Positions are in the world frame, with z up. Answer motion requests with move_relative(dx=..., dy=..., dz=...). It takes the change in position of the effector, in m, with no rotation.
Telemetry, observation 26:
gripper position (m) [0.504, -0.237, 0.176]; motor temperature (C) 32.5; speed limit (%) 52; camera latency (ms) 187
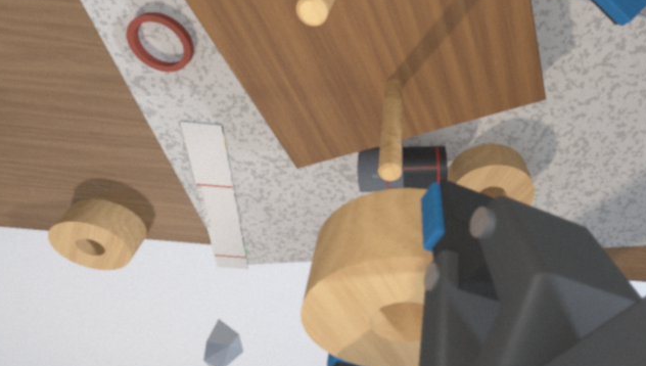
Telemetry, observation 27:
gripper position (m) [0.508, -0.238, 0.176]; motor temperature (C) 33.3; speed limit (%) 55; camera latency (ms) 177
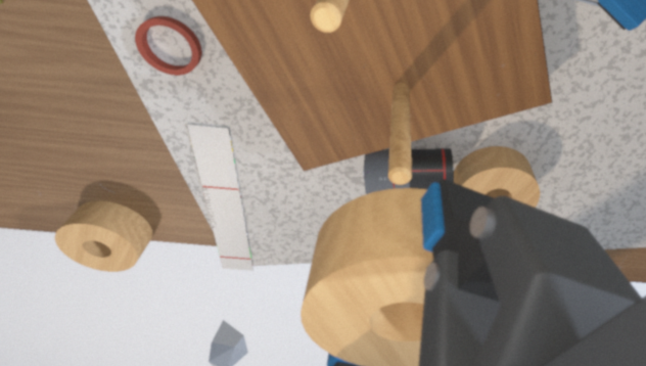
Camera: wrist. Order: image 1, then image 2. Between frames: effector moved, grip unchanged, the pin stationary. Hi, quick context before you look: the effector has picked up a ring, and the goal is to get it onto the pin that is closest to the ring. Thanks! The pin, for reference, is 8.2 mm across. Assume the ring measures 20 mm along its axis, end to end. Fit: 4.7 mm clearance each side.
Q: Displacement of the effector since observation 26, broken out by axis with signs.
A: [0.004, -0.001, 0.000]

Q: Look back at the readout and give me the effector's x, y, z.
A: [0.508, -0.238, 0.176]
